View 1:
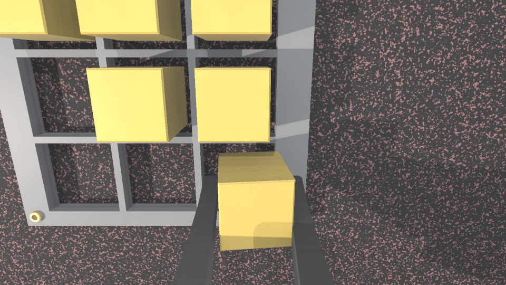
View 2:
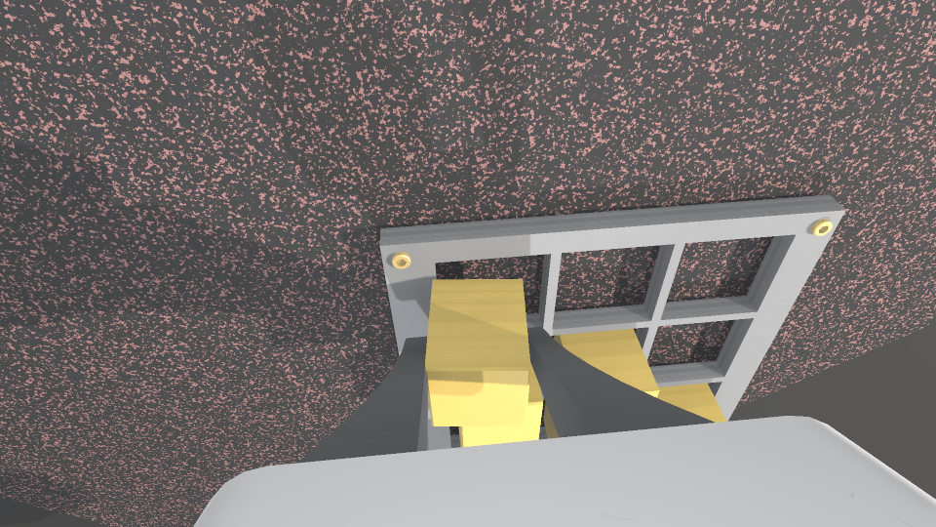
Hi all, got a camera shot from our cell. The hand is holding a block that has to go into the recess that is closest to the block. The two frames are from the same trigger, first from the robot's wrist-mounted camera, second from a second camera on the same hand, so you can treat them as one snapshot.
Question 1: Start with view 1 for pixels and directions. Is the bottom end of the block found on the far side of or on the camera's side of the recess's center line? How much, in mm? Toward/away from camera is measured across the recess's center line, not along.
Camera's side, 1 mm
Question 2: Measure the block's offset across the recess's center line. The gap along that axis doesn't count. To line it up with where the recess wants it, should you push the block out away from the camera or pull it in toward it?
Push out
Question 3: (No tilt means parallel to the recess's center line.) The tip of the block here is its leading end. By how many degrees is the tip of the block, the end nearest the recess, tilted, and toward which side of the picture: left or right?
6° to the left
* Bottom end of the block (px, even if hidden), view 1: (248, 179)
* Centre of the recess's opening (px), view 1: (238, 178)
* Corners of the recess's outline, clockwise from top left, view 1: (199, 143), (275, 143), (273, 211), (203, 211)
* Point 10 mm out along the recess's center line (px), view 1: (236, 187)
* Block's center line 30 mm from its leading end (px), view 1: (255, 211)
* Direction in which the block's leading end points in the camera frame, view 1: [-0.10, -0.28, 0.96]
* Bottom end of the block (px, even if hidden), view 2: (477, 308)
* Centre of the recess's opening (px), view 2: (492, 299)
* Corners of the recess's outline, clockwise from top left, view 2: (434, 263), (551, 253), (542, 330), (441, 339)
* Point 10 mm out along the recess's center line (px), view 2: (497, 322)
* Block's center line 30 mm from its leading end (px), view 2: (478, 389)
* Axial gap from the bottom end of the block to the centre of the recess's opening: 3 mm
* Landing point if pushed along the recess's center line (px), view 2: (477, 302)
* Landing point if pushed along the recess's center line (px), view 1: (248, 176)
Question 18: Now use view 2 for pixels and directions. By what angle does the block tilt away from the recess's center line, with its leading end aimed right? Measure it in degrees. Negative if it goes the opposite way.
6
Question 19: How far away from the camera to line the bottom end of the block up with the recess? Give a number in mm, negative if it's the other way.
0
